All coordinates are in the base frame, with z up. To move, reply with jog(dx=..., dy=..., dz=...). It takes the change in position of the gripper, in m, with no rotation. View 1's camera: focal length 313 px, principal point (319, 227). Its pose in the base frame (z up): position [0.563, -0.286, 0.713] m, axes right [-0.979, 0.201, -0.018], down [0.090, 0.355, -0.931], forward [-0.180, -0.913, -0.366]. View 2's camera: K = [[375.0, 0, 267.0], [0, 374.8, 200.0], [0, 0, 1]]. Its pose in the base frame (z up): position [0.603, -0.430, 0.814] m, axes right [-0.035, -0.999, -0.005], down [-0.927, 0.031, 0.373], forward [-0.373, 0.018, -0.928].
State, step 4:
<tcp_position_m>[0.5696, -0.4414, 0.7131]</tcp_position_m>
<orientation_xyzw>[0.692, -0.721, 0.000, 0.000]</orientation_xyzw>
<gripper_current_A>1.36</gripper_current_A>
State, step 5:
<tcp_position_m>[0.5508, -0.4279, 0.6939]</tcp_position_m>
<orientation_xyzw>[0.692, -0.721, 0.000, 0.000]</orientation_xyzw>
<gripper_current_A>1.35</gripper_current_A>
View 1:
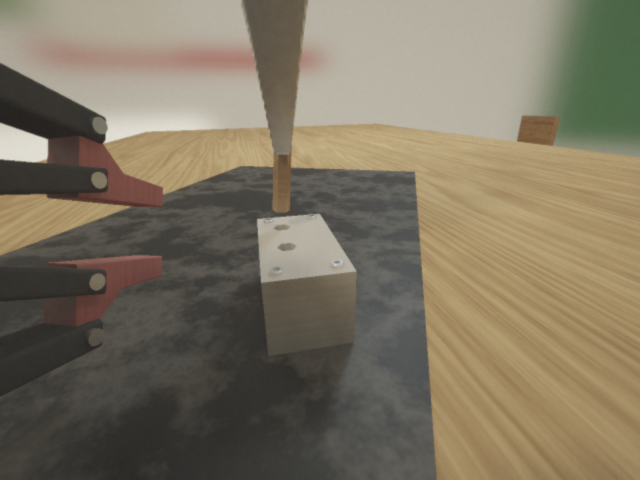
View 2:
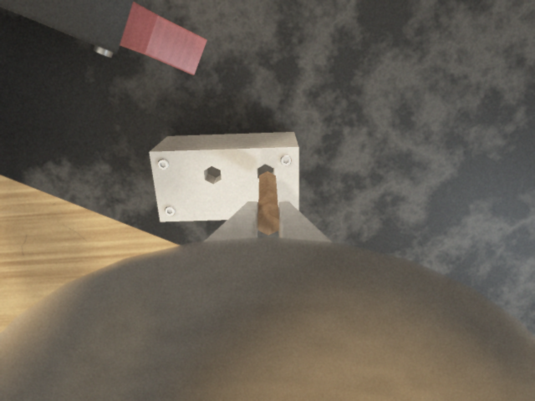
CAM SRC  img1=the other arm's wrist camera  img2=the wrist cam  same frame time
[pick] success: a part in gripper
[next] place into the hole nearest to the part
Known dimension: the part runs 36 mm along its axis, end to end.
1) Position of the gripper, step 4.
[0.5696, -0.4414, 0.7131]
